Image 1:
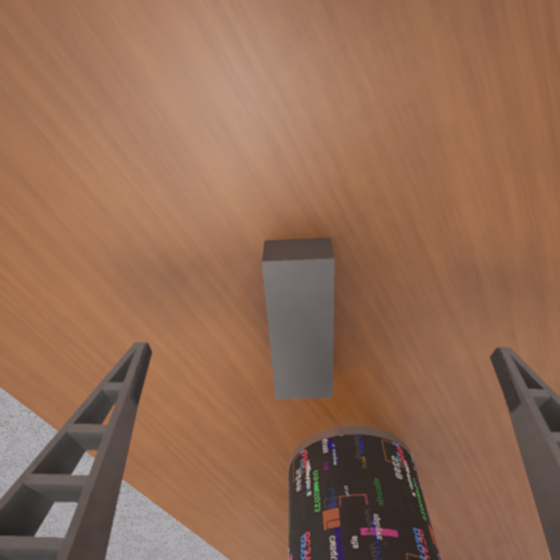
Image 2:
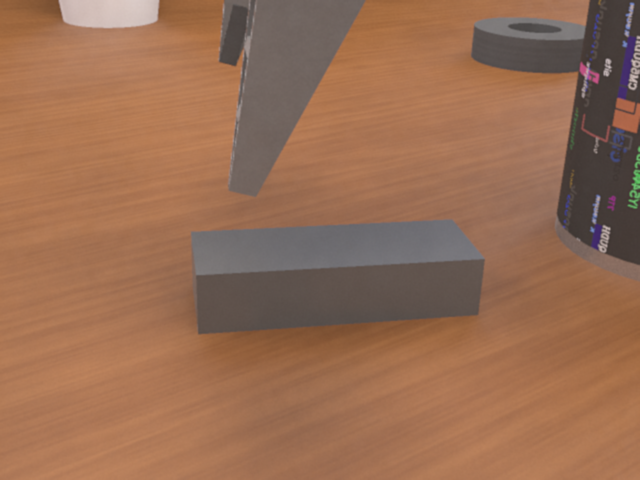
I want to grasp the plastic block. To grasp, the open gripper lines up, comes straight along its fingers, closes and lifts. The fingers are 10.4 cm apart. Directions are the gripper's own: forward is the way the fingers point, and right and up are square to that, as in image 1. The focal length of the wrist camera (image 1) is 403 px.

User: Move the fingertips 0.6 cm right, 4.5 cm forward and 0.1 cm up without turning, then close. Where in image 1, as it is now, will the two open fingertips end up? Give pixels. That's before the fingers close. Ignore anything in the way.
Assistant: (192, 243) and (469, 245)

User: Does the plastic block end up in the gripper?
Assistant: Yes

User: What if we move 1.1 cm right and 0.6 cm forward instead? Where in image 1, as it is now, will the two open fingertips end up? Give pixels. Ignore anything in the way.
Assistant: (189, 332) and (523, 336)

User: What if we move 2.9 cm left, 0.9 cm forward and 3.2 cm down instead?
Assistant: (101, 370) and (375, 375)

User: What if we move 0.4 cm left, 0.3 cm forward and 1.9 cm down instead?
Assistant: (155, 368) and (456, 372)

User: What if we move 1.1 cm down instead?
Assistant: (159, 366) and (478, 370)
